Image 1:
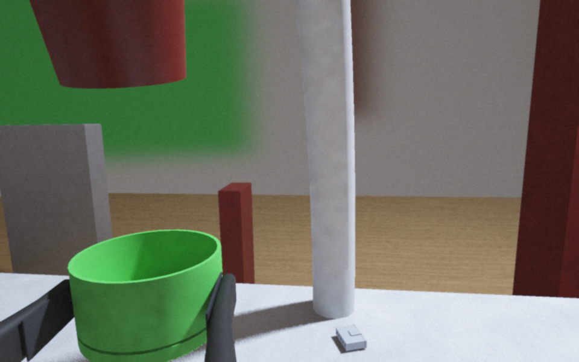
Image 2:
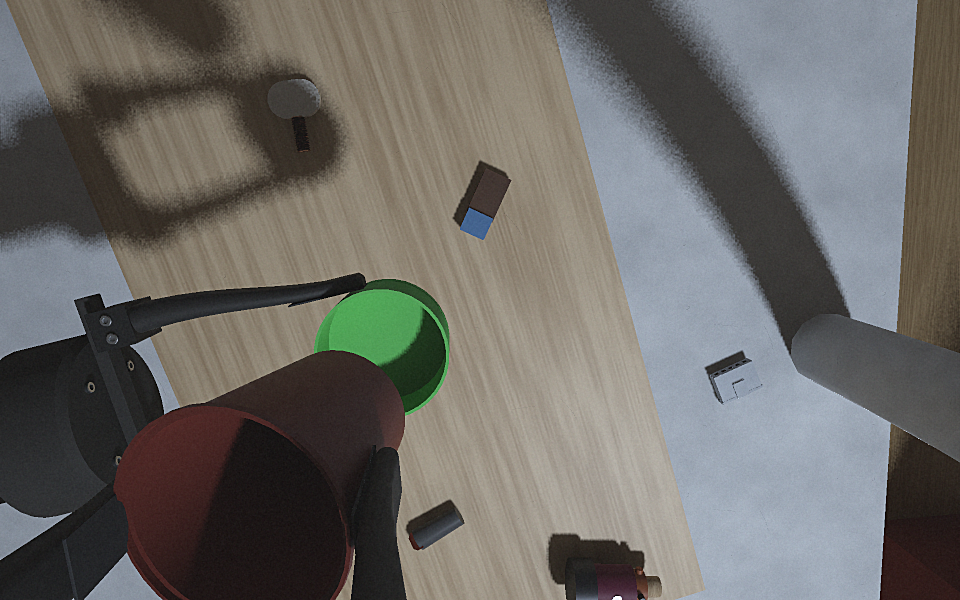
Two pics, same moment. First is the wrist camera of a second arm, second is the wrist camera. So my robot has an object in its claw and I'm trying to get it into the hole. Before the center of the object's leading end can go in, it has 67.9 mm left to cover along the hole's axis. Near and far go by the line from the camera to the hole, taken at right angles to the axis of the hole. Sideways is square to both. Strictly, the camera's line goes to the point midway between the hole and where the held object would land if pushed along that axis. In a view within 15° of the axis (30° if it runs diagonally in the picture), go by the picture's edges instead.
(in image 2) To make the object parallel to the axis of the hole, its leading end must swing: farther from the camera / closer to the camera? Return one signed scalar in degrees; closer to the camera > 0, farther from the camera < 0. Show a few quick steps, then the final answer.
Leading end at (340,413)
50 mm back along its center line: (256,499)
If it were straight, that would be at (301,491)
The difference has a component of 27.8 px farther from the camera
At about 3.98 px/mm, that's 27.8 / 3.98 = 7.0 mm
Its rear end leans asin(7.0 / 50) = 8° that way, so its leading end points closer to the camera
So: -8

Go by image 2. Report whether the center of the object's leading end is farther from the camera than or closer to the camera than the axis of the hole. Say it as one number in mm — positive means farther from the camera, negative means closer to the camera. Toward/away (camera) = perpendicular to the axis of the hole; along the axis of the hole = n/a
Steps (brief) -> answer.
Image 2: leading end at (340,413), hole at (381,355)
Image 1: leading end at (126,79), hole at (149,251)
Let g be the gap along the axis, d the offset away from image 2's camera, and s the offset to the right in image 2
s ≈ -4.5 mm
In image 2 it looks 21.6 mm out along the axis: 0.29 g + 0.96 d + 0.03 s = 21.6
In image 1 it looks 62.5 mm out along the axis: 0.94 g - 0.29 d + 0.17 s = 62.5
Solving: g = 68.0 mm, d = 2.1 mm
So: 2.1

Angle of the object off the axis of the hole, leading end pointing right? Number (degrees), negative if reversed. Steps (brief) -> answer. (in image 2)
Leading end at (340,413)
50 mm back along its center line: (256,499)
If it were straight, that would be at (301,491)
The difference has a component of 38.6 px left
At about 4.33 px/mm, that's 38.6 / 4.33 = 8.9 mm
Its rear end leans asin(8.9 / 50) = 10° that way, so its leading end points right
So: 10
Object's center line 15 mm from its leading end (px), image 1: (118,34)
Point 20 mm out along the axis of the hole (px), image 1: (145,204)
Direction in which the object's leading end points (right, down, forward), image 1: [0.01, 0.92, 0.40]
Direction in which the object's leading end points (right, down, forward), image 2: [0.18, -0.22, 0.96]
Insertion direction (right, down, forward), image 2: [-0.05, -0.17, 0.98]
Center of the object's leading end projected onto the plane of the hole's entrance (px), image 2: (369,356)
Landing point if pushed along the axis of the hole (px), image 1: (142,256)

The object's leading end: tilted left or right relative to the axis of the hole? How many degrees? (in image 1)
5 deg right

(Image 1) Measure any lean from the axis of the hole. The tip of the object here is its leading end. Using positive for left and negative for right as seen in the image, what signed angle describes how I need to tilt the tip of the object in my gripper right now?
5°

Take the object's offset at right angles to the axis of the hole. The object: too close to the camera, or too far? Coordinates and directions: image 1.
Too close
